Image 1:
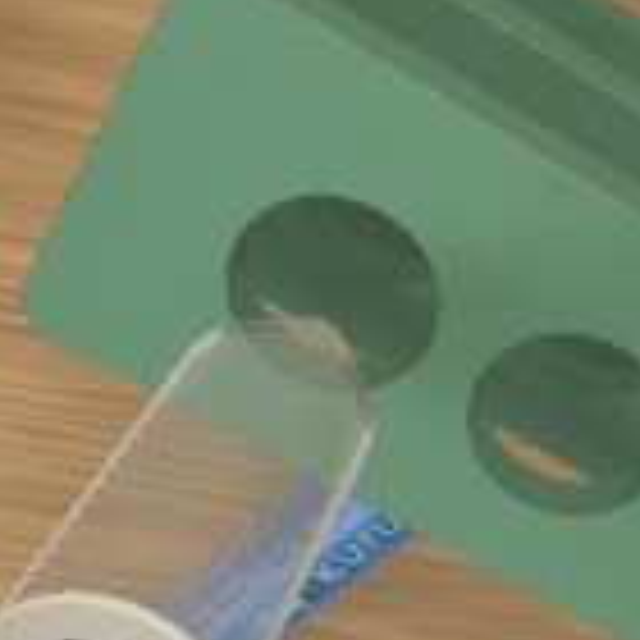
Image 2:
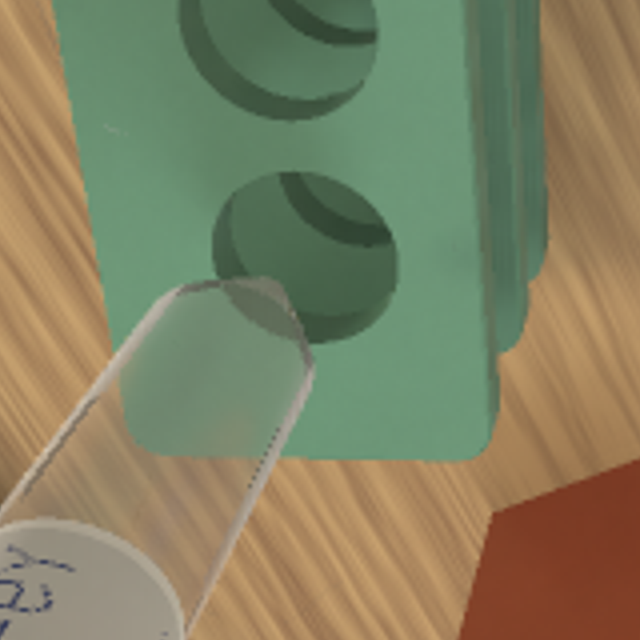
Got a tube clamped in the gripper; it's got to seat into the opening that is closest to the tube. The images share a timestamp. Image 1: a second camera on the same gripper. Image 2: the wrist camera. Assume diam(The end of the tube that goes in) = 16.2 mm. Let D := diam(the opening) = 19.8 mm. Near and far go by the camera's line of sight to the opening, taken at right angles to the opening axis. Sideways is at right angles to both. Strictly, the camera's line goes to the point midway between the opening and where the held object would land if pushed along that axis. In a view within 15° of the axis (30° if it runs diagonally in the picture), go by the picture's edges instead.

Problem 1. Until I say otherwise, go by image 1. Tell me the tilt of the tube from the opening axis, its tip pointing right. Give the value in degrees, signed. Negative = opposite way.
0

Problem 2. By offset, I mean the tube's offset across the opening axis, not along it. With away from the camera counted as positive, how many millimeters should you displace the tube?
1 mm

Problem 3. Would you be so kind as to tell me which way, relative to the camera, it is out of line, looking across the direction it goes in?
Toward the camera
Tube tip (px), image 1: (317, 337)
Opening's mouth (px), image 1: (333, 295)
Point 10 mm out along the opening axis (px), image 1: (306, 340)
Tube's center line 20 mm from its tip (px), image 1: (253, 443)
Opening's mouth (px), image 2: (305, 259)
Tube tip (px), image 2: (265, 295)
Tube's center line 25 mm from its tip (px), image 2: (192, 414)
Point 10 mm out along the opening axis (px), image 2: (281, 298)
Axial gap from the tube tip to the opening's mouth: 11 mm
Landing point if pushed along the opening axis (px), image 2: (292, 253)
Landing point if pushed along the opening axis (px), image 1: (345, 289)
